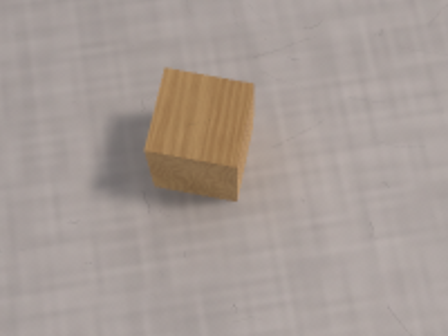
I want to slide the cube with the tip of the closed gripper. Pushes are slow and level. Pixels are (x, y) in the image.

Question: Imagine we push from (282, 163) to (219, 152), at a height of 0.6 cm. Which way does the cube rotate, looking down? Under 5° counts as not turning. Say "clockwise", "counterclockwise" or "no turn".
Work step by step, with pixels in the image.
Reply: In the image, it goes mostly left.
The center of mass is at (202, 137). Projected to the push's height, it's at (203, 150).
The push's line passes through the center of mass.
Pushing left, through the center of mass, slides it with almost no turn.
Answer: no turn
